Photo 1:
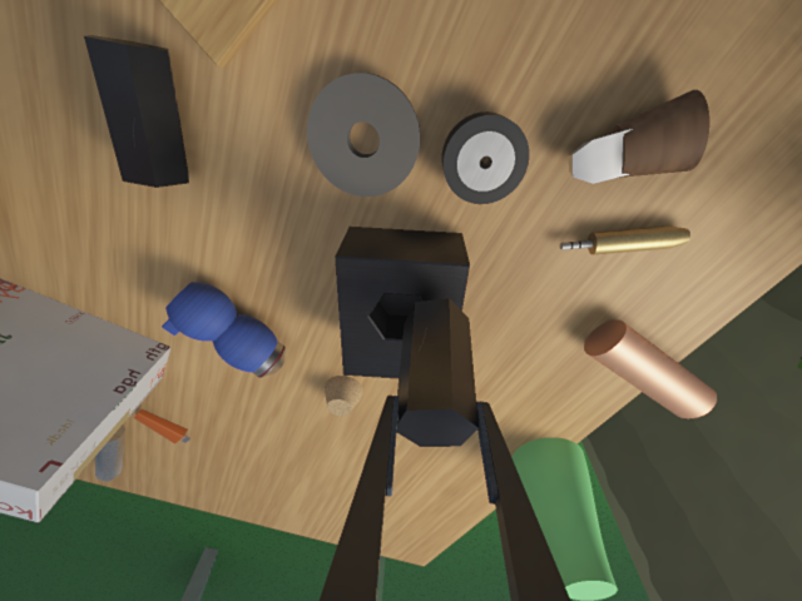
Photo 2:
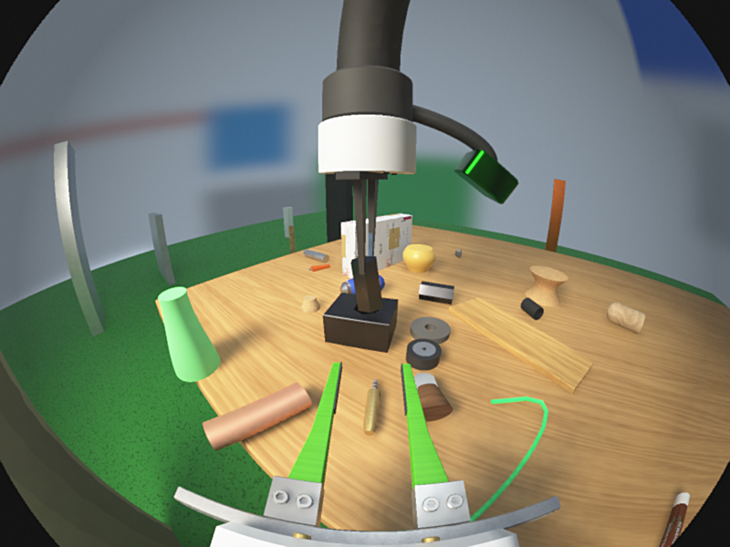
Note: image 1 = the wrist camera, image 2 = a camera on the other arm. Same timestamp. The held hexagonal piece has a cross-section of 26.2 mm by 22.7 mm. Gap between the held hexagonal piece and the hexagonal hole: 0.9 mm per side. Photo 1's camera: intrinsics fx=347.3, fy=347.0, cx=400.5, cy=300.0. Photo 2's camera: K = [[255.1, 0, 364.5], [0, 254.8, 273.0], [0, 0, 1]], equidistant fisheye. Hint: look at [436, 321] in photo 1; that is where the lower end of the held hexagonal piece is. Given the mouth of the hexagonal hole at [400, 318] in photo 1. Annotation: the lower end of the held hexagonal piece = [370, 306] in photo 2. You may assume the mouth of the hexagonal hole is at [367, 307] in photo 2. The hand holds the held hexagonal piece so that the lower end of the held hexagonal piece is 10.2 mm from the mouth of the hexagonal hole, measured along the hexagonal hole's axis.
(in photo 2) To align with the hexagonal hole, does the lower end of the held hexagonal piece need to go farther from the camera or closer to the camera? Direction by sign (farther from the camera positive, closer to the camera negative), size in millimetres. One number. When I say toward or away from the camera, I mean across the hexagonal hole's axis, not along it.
15.8
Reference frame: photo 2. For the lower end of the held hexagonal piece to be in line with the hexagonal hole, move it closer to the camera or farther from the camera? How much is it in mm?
farther, 15.8 mm
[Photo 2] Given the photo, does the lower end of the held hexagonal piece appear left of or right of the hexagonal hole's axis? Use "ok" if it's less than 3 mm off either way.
right
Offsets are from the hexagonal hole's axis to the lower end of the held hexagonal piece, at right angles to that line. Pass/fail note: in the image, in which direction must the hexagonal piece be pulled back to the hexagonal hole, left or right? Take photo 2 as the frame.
Left
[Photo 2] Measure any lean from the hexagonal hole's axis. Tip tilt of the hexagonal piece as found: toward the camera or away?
As found, the tip is tilted 4° toward the camera.
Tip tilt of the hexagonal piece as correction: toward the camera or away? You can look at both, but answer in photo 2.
As correction, the tip should be tilted 4° away from the camera.
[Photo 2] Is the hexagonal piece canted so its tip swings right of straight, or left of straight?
Right
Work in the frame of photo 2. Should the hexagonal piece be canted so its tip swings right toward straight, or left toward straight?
Left
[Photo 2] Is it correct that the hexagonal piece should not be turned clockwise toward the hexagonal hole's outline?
No
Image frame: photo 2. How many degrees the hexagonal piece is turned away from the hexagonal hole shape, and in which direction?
14° counterclockwise
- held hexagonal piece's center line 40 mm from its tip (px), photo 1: [435, 411]
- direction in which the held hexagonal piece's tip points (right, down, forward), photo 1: [0.08, -0.67, 0.74]
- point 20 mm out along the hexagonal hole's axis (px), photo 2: [367, 289]
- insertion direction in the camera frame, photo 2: [0.00, 0.93, 0.36]
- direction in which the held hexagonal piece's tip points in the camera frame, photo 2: [0.14, 0.94, 0.30]
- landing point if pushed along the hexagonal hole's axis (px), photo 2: [370, 315]
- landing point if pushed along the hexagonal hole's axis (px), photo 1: [435, 306]
